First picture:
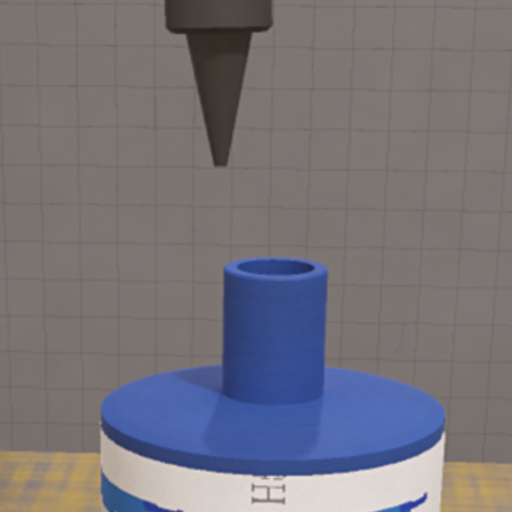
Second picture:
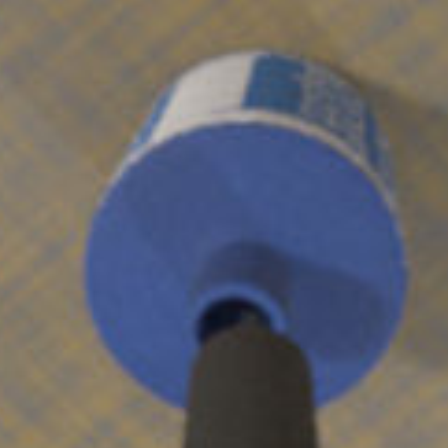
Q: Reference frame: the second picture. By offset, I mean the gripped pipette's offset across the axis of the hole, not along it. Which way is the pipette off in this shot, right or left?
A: It's off to the right.
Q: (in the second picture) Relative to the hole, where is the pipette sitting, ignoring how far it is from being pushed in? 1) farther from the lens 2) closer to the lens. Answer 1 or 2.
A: 2
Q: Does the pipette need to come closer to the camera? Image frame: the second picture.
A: No.
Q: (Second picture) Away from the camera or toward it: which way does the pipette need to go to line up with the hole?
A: away
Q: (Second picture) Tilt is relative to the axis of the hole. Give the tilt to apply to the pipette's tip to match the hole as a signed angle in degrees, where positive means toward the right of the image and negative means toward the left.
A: +3°
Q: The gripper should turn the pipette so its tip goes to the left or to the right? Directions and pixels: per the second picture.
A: So the tip goes to the right.
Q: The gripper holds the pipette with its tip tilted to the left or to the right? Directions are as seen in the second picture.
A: The tip is tilted to the left.
